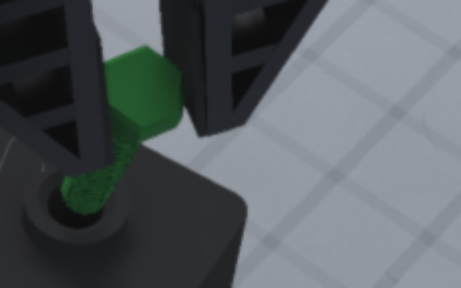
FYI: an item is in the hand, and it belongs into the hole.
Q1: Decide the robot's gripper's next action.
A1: Tilt the item's back end 7.6 deg to the left and 18.1 deg away from the viewer, pivoting on its tip. Move the item 0.8 mm to the left and 2.7 mm away from the viewer. Then push it straight in.
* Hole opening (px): (76, 199)
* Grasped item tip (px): (84, 192)
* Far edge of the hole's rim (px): (79, 176)
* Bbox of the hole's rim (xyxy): [48, 176, 105, 223]
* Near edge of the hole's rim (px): (73, 222)
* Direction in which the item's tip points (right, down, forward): [-0.12, 0.43, 0.89]
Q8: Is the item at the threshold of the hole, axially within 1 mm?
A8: No
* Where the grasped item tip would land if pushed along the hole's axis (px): (80, 216)
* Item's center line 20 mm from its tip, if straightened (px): (97, 92)
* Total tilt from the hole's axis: 19.6 deg
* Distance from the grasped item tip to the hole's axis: 2.8 mm
